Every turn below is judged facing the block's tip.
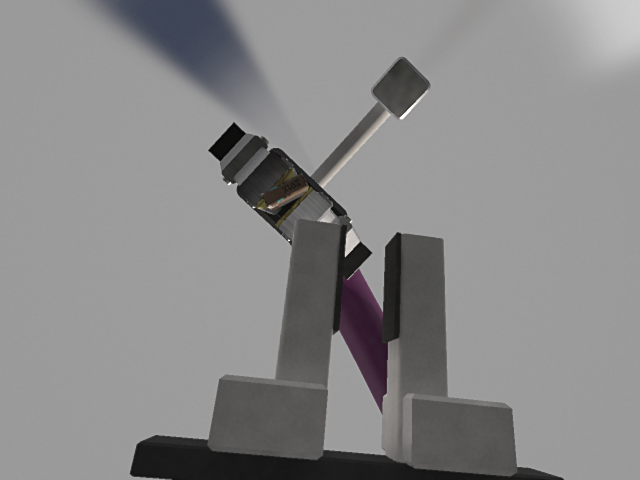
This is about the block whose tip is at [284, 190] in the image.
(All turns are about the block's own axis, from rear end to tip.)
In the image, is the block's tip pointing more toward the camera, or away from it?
toward
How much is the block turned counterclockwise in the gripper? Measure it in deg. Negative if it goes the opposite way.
-19.2
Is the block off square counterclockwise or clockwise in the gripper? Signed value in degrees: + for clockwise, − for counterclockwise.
19.2
